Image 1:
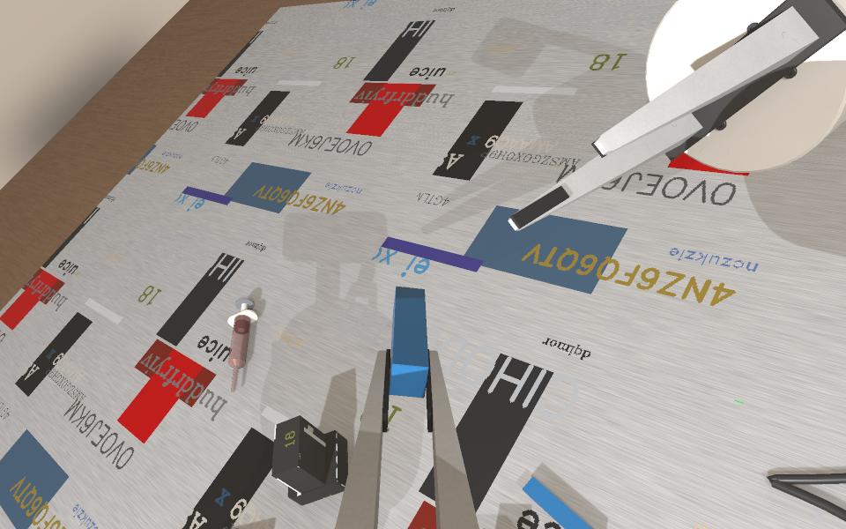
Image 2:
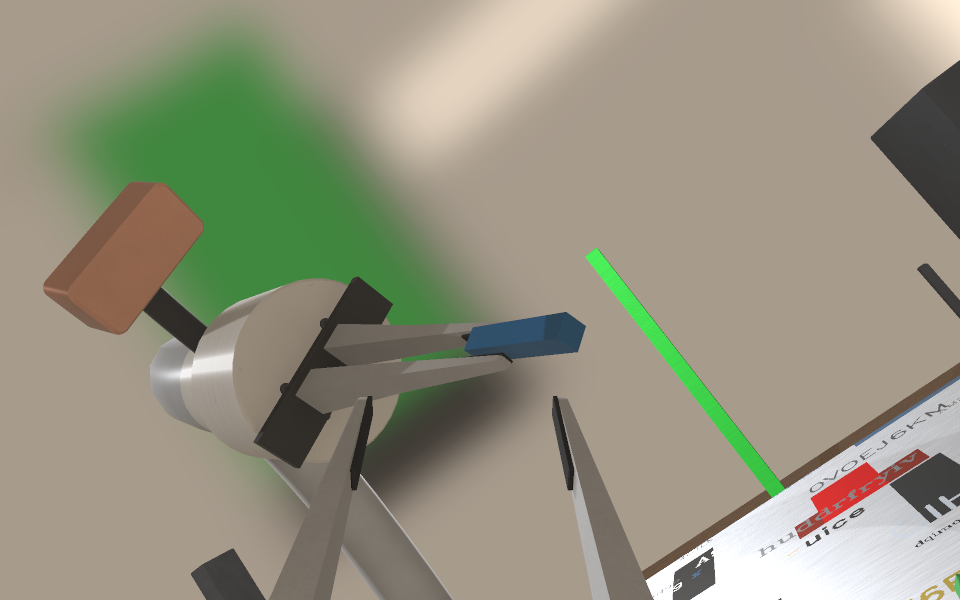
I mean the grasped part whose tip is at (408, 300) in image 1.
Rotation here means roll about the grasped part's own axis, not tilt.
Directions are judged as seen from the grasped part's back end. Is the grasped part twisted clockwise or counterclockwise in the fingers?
clockwise
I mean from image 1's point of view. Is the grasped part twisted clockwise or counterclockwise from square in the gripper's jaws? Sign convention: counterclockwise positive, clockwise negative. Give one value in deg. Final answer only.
-6.3
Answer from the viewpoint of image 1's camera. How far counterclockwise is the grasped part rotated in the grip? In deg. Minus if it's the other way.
-6.3
